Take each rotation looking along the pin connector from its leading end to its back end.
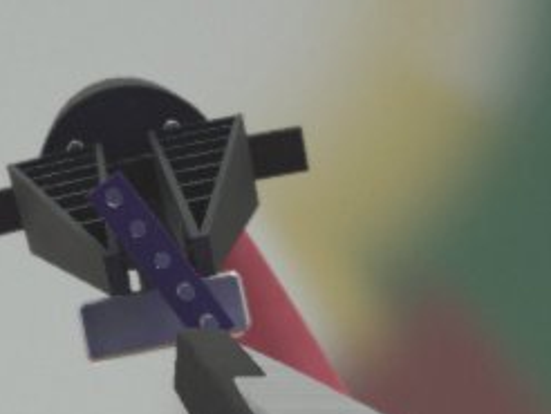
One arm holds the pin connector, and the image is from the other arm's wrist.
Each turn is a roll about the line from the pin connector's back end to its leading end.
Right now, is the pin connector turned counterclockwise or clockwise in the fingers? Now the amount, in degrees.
25° counterclockwise
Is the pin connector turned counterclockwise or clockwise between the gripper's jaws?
Counterclockwise
